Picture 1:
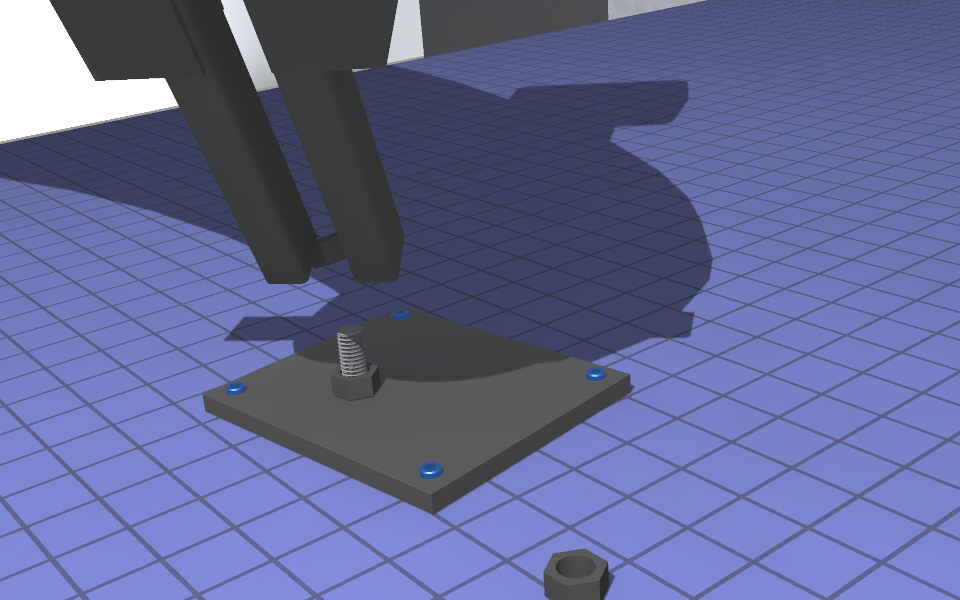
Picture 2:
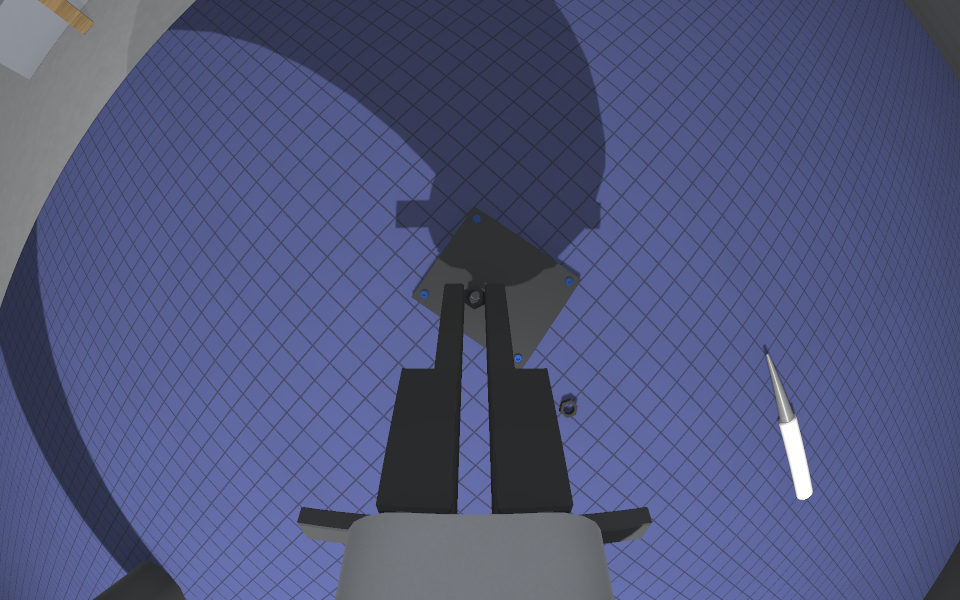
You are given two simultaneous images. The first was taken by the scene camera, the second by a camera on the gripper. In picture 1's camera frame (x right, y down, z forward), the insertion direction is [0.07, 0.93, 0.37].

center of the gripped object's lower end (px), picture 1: [337, 259]
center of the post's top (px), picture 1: [349, 329]
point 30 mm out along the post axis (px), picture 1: [333, 199]
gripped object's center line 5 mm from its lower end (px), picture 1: [328, 237]
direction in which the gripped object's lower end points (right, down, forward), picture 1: [0.35, 0.92, 0.19]
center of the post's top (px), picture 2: [475, 293]
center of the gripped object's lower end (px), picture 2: [476, 298]
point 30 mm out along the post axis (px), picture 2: [475, 290]
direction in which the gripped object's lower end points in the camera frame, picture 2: [0.30, 0.17, 0.94]
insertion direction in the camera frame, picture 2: [0.00, 0.05, 1.00]
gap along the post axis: 18 mm
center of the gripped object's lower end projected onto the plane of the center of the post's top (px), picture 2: [476, 299]
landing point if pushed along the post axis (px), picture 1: [347, 334]

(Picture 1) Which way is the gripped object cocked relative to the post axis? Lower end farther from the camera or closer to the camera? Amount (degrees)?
12 deg closer

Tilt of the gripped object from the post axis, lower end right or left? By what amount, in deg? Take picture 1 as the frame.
15 deg right

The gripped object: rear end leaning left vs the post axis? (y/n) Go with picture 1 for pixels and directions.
yes

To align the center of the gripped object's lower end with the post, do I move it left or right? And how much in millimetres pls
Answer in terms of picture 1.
1 mm right

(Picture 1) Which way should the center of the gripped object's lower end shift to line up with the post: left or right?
right

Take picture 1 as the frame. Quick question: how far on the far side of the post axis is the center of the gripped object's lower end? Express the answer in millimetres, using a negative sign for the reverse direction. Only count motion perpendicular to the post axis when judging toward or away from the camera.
-3

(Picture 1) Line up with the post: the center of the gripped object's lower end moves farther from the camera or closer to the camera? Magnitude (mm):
3 mm farther

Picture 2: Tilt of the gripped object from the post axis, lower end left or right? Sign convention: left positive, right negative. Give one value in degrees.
-18

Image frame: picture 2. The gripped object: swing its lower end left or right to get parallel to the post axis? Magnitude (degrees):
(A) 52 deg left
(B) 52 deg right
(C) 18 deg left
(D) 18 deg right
C
